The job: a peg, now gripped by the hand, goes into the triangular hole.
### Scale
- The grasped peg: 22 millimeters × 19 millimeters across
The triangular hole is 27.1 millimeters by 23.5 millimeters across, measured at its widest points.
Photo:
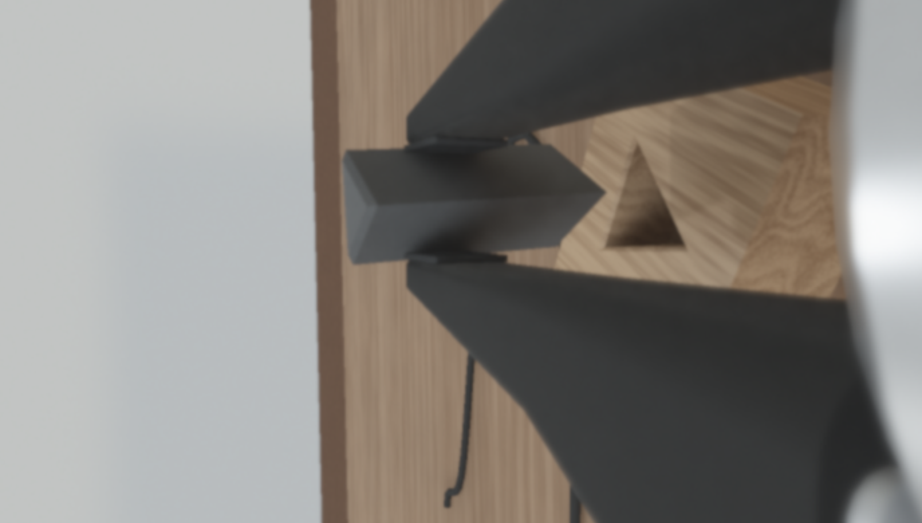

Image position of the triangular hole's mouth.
(637, 211)
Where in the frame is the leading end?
(574, 194)
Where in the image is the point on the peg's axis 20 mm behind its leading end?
(486, 199)
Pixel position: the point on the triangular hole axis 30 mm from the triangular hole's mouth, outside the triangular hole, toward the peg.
(516, 214)
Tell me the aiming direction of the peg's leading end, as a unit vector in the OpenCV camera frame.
[0.94, -0.06, 0.33]
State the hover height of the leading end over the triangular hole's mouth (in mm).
19
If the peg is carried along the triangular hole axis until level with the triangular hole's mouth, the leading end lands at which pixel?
(649, 193)
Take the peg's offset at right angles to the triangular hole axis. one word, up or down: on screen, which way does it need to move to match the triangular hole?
down
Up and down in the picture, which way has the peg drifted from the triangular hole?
Up
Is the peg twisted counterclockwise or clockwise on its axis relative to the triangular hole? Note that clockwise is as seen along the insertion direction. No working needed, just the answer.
counterclockwise
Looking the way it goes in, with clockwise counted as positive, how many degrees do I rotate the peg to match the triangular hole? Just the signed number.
+28
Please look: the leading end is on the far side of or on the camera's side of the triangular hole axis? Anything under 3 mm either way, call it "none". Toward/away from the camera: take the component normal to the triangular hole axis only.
camera's side
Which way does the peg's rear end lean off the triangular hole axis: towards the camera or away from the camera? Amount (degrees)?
1 degree away
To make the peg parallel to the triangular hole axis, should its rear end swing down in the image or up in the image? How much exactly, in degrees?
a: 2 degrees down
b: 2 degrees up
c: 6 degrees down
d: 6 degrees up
b
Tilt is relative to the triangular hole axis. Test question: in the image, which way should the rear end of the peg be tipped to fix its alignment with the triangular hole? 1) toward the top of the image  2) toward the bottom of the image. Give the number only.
1
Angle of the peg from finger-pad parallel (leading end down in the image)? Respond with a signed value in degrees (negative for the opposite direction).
-4
